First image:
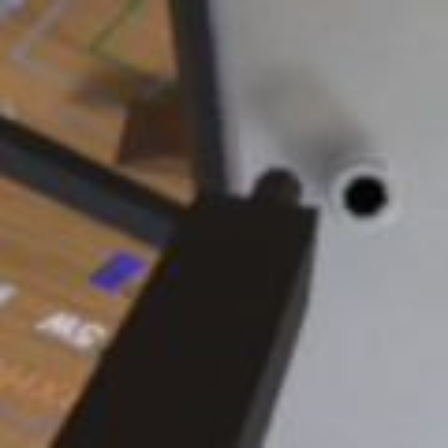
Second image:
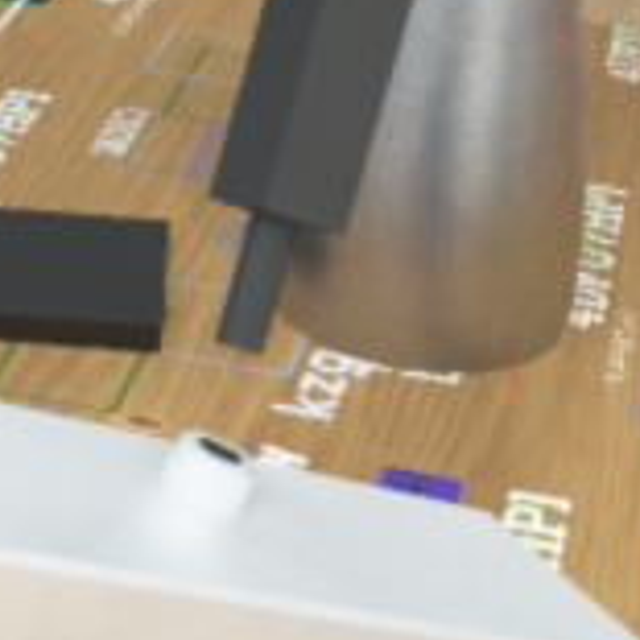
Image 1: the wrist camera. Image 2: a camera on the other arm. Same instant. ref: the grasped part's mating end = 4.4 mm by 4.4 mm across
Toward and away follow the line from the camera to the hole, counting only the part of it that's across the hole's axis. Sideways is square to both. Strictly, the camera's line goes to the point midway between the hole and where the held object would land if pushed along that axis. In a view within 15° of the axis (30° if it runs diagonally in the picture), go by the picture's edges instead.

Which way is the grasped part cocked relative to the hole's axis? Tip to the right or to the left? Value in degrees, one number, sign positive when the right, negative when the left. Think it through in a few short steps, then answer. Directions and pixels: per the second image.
Tip at (237, 349)
30 mm back along its center line: (326, 39)
If it were straight, that would be at (384, 60)
The difference has a component of 62.5 px to the left
At about 10.88 px/mm, that's 62.5 / 10.88 = 5.7 mm
Its tail end leans asin(5.7 / 30) = 11° that way, so its tip points to the right
=> 11
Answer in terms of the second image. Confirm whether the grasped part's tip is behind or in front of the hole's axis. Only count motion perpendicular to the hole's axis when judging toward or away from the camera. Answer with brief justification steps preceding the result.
The second image: tip at (237, 349), hole at (220, 450)
The first image: tip at (279, 188), hole at (365, 196)
Let g be the gap along the axis, d the offset away from the second image's camera, and s the offset to the right in the second image
s ≈ -2.8 mm
In the second image it looks 9.3 mm out along the axis: 0.96 g + 0.28 d = 9.3
In the first image it looks -4.2 mm out along the axis: 0.42 g - 0.81 d - 0.4 s = -4.2
Solving: g = 6.8 mm, d = 10.1 mm
=> behind
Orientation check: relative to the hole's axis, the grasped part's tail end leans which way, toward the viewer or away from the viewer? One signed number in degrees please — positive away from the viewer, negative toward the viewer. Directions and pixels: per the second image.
12
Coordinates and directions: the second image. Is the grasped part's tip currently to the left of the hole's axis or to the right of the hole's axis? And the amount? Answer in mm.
2.8 mm left
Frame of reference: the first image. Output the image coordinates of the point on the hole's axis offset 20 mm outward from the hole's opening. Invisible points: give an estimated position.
(406, 285)
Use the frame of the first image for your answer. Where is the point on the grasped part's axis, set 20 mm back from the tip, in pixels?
(238, 285)
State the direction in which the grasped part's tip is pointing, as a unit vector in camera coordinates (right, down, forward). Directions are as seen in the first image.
[0.36, -0.47, 0.81]
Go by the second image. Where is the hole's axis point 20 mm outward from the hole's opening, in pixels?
(319, 257)
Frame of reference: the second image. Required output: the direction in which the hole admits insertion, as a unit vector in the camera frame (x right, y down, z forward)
[-0.42, 0.86, 0.30]
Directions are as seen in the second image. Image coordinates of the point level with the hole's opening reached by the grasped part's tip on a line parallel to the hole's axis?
(206, 411)
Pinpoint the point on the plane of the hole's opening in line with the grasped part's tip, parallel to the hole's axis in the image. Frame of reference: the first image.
(271, 162)
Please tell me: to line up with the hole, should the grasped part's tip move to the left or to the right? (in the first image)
right
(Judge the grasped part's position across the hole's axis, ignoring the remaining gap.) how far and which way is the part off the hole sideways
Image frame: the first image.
7.5 mm left
